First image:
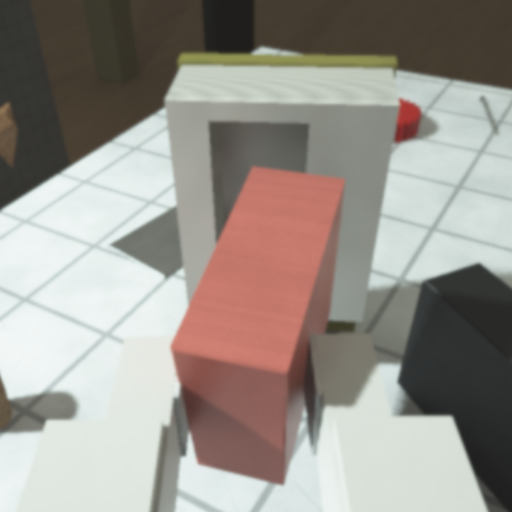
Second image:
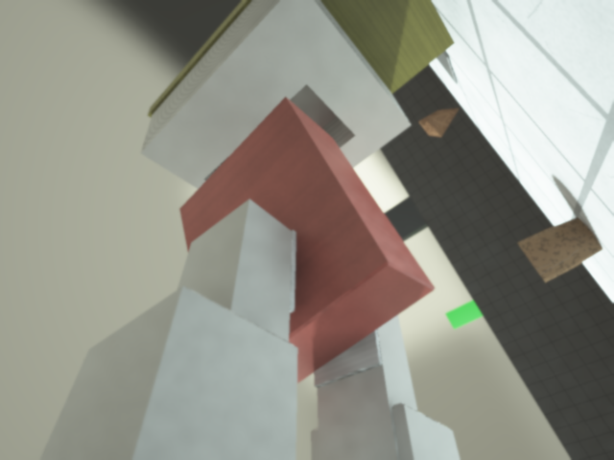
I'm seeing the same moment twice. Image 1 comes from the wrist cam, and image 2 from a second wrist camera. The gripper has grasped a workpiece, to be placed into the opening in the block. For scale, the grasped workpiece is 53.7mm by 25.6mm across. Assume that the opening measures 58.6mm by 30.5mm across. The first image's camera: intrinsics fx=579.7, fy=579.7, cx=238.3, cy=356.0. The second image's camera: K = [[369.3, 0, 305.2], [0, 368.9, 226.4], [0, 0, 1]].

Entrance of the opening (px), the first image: [258, 208]
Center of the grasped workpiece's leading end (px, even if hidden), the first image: [295, 246]
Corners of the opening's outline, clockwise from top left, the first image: [208, 120], [309, 123], [299, 279], [217, 275]
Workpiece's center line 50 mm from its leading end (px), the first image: [252, 374]
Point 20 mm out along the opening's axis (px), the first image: [252, 242]
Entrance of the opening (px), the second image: [278, 157]
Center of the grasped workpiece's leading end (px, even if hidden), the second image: [256, 172]
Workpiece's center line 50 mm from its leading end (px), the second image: [303, 287]
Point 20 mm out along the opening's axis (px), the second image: [282, 188]
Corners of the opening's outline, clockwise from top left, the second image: [203, 179], [306, 84], [355, 135], [256, 213]
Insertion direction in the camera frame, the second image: [-0.13, -0.72, 0.69]
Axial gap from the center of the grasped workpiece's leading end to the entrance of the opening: 2.16 cm
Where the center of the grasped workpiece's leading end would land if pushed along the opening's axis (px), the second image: [253, 138]
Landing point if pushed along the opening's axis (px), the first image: [298, 209]

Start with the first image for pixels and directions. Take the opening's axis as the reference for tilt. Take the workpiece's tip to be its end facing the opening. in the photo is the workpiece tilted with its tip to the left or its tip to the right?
right

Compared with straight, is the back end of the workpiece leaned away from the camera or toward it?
Away from the camera

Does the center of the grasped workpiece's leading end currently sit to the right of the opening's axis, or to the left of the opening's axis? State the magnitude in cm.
Right, 1.34 cm

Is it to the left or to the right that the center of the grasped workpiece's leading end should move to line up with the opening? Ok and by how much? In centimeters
Left, 1.34 cm

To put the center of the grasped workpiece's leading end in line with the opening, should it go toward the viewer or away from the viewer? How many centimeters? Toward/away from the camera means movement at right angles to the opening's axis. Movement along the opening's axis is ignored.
Away, 0.14 cm

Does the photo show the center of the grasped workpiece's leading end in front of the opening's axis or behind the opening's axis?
In front
